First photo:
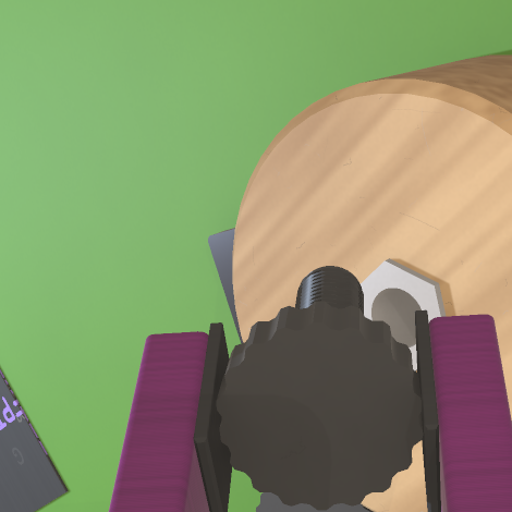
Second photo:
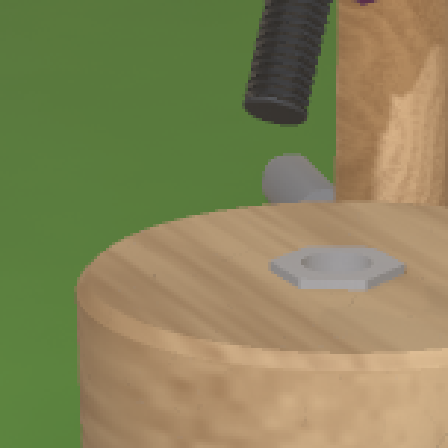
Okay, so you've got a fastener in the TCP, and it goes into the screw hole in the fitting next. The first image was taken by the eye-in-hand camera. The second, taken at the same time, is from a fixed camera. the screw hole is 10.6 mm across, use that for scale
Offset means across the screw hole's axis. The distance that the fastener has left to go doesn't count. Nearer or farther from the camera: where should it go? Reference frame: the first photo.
farther

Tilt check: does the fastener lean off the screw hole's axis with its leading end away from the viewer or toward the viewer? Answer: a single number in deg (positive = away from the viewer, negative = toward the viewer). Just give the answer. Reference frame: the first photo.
30

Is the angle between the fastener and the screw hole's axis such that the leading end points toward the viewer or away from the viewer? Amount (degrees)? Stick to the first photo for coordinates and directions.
30° away

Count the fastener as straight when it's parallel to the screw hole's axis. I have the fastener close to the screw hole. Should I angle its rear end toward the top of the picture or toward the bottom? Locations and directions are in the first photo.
Top

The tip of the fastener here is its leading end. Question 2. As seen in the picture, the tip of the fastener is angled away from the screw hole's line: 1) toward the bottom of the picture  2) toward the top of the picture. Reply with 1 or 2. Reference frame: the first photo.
2

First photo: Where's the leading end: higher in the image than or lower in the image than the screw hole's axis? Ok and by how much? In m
0.0079 m higher

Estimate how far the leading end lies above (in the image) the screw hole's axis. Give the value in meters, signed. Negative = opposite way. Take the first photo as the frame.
0.0079
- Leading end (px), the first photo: [330, 295]
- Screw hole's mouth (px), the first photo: [397, 318]
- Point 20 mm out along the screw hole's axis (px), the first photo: [326, 356]
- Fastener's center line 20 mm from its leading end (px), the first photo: [326, 348]
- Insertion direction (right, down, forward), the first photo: [0.58, -0.32, 0.75]
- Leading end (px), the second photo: [273, 113]
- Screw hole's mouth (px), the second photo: [337, 262]
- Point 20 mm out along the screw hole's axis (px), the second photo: [337, 128]
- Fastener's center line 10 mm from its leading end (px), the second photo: [288, 48]
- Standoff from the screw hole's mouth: 0.0210 m
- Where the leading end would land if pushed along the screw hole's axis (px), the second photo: [274, 252]
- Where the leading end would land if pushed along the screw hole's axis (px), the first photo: [407, 260]
